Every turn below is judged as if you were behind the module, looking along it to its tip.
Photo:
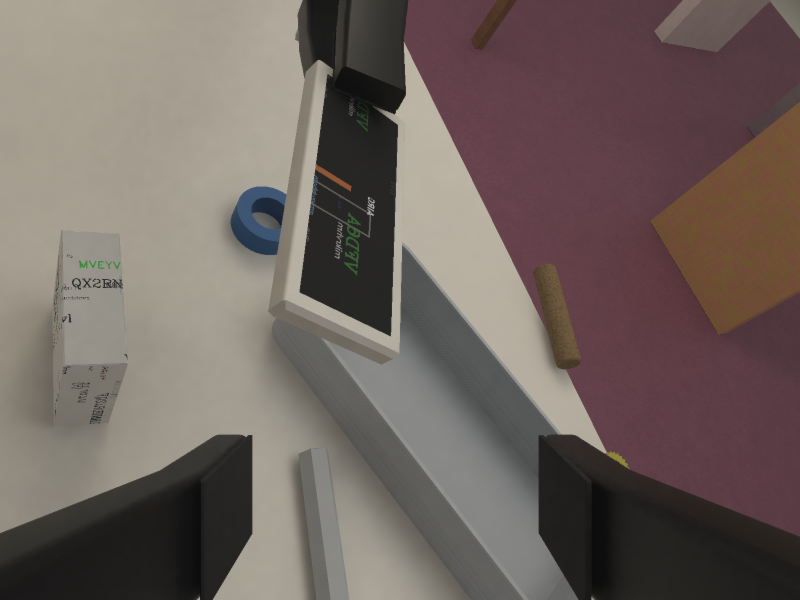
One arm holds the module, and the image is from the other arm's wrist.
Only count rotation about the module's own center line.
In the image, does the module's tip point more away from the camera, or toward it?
Toward
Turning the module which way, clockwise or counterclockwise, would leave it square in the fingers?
Clockwise
